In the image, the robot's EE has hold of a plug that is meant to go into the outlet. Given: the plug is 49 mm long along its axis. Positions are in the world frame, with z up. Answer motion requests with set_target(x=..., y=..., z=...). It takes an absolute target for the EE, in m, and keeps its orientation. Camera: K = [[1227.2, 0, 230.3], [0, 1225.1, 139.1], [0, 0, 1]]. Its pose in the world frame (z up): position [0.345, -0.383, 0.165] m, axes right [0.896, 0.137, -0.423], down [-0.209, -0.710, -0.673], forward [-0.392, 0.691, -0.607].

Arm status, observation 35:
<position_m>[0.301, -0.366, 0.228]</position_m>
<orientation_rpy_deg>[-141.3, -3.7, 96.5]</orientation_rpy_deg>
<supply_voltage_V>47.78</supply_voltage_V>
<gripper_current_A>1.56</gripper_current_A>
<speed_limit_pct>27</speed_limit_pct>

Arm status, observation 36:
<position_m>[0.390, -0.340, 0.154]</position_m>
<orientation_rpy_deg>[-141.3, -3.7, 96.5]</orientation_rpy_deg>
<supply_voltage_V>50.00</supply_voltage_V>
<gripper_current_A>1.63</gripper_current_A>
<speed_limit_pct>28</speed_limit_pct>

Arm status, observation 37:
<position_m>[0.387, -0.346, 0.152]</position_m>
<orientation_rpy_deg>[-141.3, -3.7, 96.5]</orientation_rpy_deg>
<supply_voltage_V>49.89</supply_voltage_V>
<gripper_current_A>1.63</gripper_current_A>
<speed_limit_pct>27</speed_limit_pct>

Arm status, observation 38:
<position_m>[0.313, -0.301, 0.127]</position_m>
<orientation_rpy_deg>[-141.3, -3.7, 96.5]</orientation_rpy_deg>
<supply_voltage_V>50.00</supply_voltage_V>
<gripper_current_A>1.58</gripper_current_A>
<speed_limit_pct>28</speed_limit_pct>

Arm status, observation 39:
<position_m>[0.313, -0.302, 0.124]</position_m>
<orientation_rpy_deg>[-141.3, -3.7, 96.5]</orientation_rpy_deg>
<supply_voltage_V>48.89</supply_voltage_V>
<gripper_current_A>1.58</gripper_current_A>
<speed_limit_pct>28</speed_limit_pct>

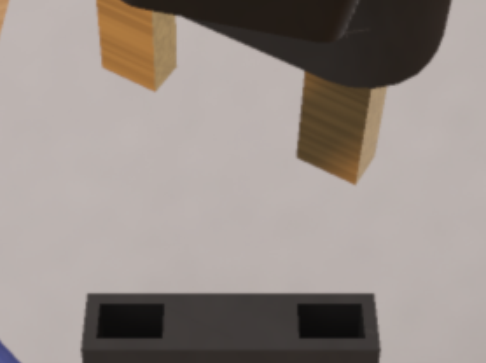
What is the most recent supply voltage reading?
48.89 V
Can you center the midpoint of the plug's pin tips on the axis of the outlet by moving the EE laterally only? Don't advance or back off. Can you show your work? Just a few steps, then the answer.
Now at [0.313, -0.302, 0.124]
Move by [0.000, -0.004, 0.000]
x: 0.313 + 0.000 = 0.313
y: -0.302 - 0.004 = -0.306
z: 0.124 + 0.000 = 0.124
Final answer: set_target(x=0.313, y=-0.306, z=0.124)
